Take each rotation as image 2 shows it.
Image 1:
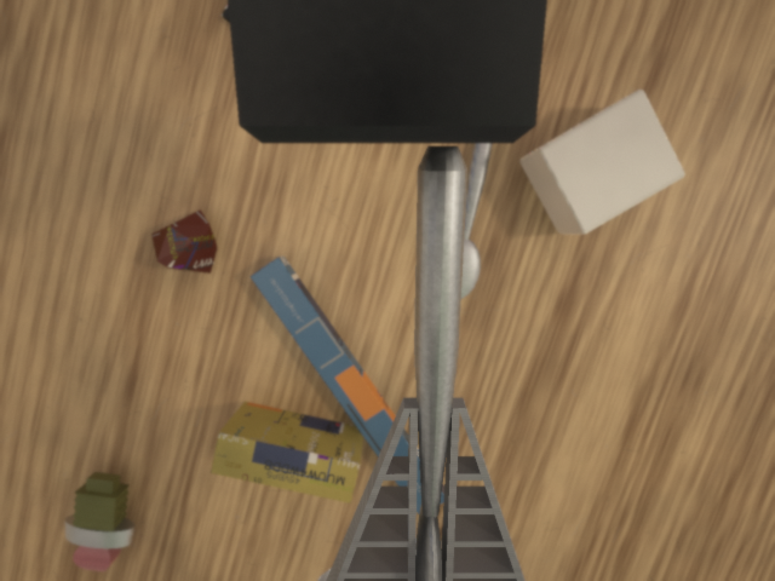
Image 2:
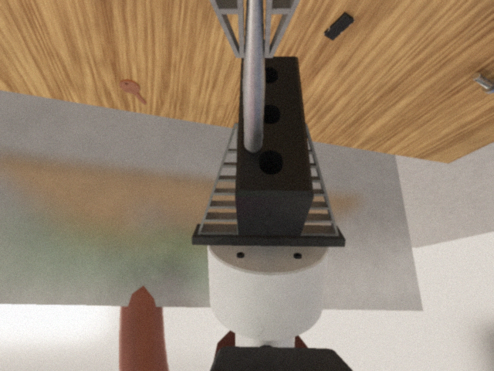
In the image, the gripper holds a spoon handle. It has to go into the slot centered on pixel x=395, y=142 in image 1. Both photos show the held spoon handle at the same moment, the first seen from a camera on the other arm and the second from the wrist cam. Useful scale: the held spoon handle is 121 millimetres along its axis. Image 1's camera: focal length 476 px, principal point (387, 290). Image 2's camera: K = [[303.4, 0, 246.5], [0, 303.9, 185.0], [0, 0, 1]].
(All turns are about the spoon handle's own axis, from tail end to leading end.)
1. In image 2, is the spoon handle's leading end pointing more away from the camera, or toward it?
Away
